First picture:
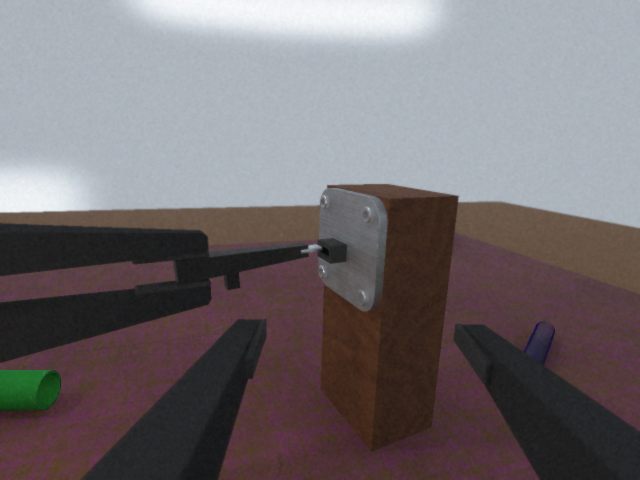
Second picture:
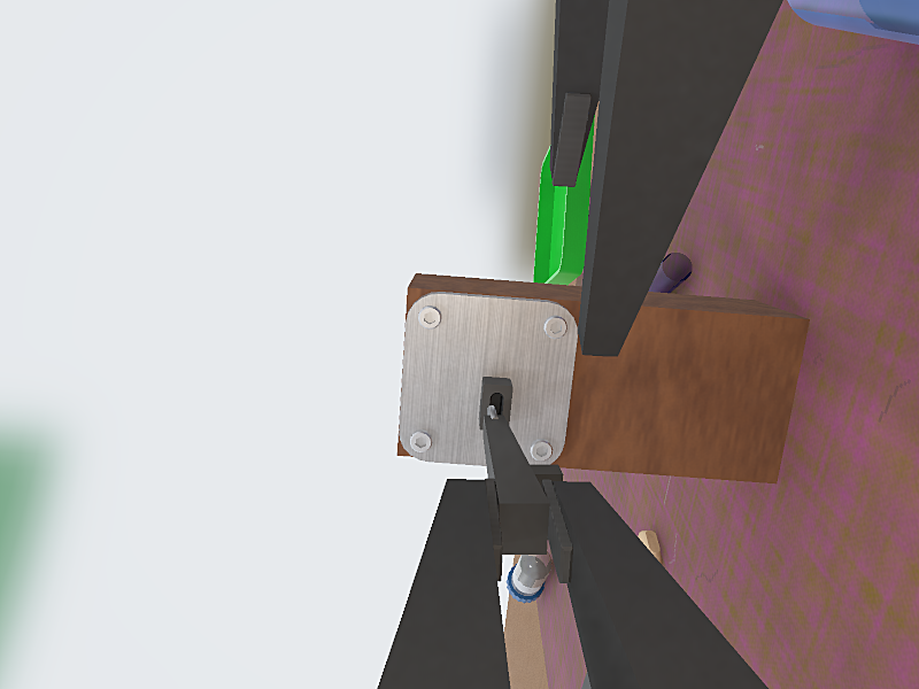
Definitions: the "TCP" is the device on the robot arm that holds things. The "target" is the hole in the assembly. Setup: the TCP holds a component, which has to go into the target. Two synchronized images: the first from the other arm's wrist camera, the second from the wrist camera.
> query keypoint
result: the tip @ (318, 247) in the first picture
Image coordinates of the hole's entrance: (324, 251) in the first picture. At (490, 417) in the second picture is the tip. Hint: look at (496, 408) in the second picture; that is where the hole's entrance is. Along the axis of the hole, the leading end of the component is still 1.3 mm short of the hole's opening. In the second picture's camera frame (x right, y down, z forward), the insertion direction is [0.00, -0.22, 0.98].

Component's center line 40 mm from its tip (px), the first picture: (207, 265)
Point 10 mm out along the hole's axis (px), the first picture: (299, 254)
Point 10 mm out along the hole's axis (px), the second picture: (498, 423)
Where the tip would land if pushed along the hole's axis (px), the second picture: (490, 415)
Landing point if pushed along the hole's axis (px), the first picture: (322, 247)

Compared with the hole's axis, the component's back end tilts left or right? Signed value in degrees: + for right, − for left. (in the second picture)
3

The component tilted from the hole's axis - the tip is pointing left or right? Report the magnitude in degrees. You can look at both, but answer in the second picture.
Left, 3°

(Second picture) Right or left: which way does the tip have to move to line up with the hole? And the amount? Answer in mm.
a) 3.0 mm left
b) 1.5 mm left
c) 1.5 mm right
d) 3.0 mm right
c

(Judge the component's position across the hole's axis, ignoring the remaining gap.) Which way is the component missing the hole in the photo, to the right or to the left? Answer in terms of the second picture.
It's missing it to the left.

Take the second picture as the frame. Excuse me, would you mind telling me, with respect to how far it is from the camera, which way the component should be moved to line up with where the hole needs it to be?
Nearer the camera

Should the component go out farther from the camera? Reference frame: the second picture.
No

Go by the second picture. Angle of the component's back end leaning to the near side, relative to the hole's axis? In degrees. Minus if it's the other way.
-1

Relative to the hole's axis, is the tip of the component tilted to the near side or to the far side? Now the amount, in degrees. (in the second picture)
Near side, 1°

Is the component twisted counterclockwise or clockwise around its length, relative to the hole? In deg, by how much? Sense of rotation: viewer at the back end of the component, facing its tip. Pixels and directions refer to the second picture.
Counterclockwise, 3°
